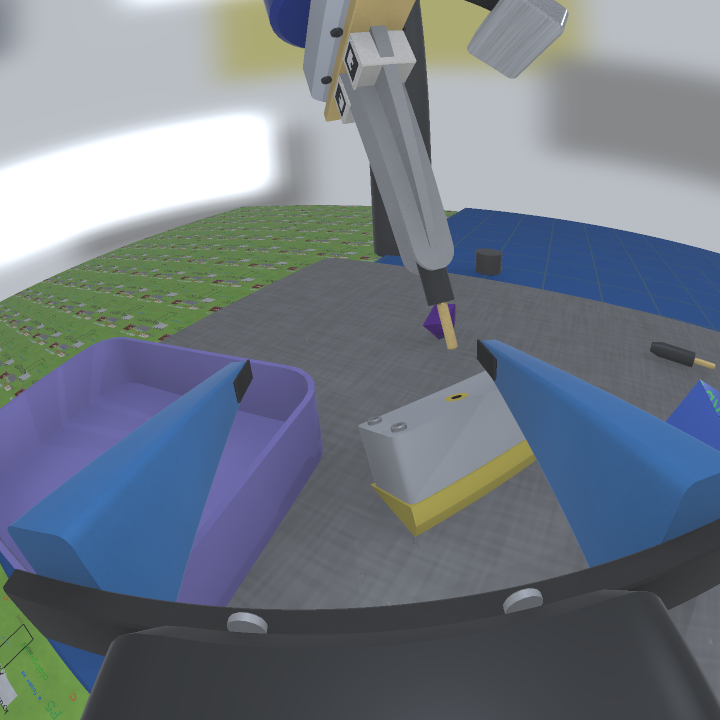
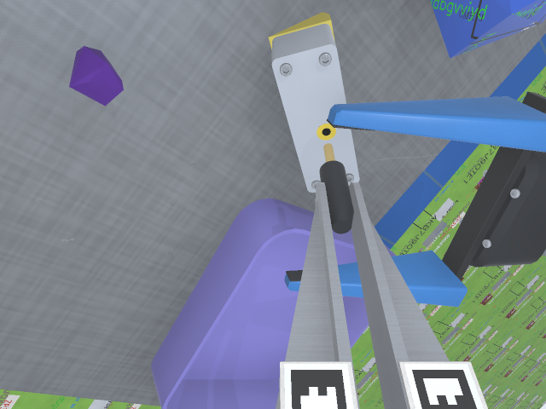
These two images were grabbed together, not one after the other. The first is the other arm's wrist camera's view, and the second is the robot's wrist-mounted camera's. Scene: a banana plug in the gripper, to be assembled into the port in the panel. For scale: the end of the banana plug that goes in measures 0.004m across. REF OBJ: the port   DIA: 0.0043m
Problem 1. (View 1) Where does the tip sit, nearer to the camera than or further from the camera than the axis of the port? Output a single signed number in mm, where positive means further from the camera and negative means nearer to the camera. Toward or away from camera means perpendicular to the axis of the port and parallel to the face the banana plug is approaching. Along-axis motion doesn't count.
3
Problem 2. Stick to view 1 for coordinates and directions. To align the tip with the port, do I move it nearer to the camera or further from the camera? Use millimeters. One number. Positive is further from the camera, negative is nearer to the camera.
-3
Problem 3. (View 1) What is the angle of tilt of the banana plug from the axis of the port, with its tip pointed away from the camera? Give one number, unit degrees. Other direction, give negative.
0
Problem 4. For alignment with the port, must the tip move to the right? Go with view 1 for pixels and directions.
No
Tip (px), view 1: x=453, y=349
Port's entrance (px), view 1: x=456, y=397
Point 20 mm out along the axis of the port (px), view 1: x=444, y=346
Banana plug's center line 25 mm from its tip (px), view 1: x=436, y=284
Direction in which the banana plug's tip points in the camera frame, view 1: [0.27, 0.96, 0.11]
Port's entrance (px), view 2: x=326, y=131
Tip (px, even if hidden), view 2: x=327, y=146
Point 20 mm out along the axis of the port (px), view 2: x=330, y=156
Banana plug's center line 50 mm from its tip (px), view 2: x=341, y=225
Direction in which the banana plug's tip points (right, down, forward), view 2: [0.00, -0.67, 0.75]
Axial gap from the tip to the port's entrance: 18 mm
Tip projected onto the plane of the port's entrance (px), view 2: x=324, y=125
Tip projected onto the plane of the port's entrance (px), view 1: x=463, y=393
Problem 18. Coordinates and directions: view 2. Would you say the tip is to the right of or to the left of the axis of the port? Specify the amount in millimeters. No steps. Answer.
0 mm
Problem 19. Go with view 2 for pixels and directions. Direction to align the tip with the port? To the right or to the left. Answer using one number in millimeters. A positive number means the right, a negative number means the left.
0
